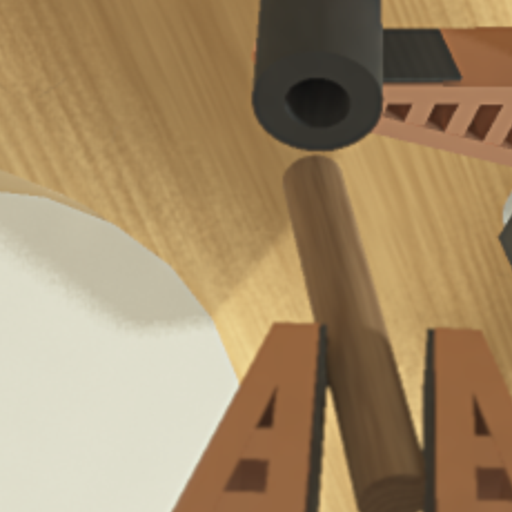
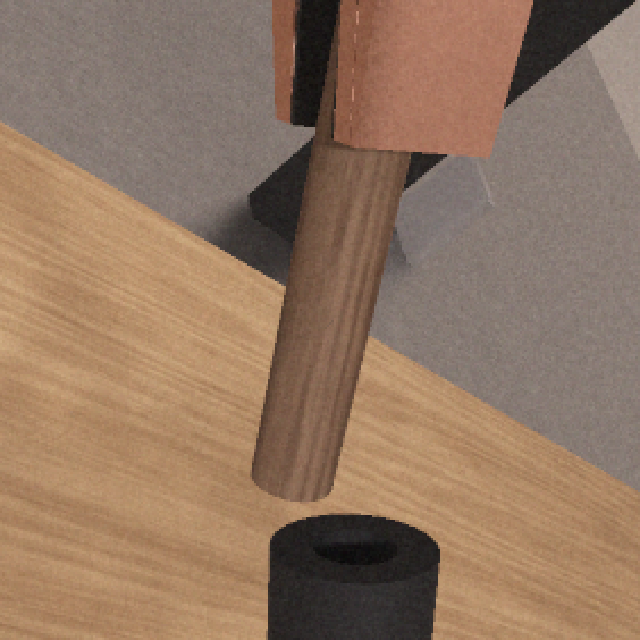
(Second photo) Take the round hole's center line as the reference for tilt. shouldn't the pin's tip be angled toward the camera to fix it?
yes

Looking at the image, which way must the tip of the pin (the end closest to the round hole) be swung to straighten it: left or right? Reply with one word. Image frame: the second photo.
right

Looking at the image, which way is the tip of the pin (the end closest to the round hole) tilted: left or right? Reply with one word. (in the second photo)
left

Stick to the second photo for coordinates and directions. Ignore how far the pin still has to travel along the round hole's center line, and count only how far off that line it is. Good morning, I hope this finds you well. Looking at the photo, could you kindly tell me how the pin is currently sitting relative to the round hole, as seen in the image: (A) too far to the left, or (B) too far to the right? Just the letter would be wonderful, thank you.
A

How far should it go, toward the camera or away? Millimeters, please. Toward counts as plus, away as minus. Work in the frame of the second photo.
-1.1 mm
